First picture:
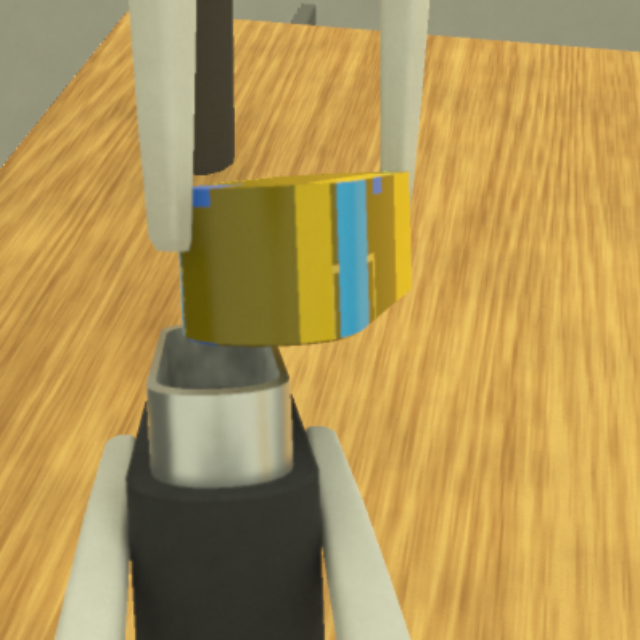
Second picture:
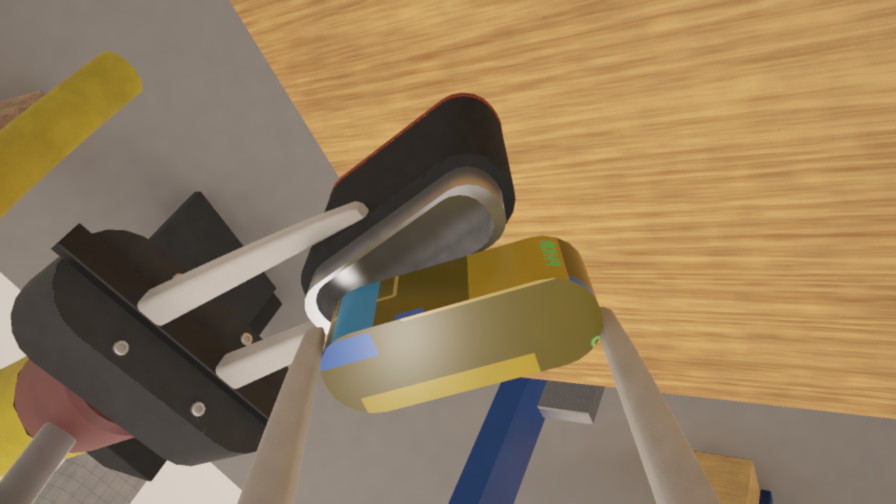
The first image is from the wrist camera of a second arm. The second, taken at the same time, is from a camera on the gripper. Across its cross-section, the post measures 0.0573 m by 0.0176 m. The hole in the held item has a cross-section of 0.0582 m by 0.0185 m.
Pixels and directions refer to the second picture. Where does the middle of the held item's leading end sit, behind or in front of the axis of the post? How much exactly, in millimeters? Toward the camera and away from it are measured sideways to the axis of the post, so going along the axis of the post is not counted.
Behind, 7 mm
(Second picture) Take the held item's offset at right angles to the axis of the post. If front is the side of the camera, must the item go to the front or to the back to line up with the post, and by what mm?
To the front, 7 mm.
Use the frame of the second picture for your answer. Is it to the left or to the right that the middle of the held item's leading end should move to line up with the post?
Left
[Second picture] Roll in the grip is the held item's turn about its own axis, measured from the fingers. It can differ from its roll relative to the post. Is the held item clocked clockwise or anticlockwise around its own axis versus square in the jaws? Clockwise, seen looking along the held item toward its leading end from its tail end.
Anticlockwise
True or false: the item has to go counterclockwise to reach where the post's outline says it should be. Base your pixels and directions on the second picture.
True.
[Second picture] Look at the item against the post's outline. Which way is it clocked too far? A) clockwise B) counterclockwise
A
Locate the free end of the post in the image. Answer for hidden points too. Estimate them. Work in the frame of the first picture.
(216, 351)
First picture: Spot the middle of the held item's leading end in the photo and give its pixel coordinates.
(310, 309)
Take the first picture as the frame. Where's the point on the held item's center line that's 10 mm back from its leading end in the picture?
(308, 241)
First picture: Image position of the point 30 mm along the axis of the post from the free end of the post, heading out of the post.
(206, 137)
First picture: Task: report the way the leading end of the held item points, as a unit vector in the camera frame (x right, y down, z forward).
[0.05, 0.99, 0.14]
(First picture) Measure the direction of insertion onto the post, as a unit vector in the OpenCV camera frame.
[0.05, 0.99, 0.14]
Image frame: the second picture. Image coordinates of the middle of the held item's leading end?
(457, 301)
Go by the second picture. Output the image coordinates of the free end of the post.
(401, 265)
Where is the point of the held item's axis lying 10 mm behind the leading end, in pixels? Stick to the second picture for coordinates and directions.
(458, 325)
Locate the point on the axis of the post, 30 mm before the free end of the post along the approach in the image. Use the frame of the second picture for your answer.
(392, 340)
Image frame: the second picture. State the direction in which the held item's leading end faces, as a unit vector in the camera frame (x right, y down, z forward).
[0.00, -0.49, 0.87]
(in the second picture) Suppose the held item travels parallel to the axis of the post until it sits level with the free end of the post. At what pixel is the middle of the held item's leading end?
(457, 291)
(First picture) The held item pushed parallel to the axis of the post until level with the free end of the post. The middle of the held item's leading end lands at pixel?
(311, 339)
